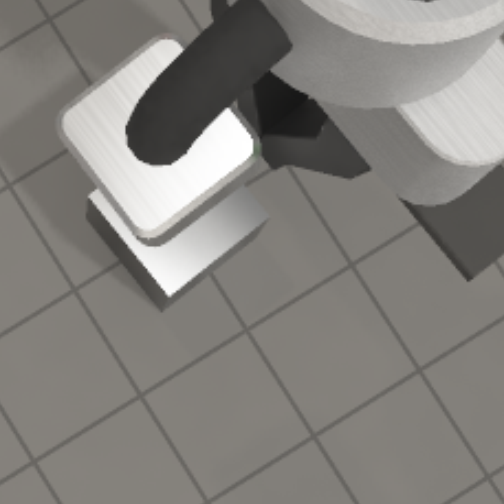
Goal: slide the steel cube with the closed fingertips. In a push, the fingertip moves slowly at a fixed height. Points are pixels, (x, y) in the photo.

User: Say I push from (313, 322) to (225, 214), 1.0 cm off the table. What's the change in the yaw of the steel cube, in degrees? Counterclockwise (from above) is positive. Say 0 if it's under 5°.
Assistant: 25
